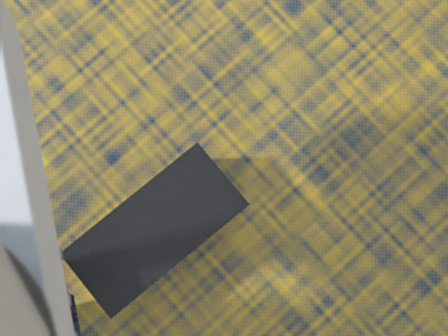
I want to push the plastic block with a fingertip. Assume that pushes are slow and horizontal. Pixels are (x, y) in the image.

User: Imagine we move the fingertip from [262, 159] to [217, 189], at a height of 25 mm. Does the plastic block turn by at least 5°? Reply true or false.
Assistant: false
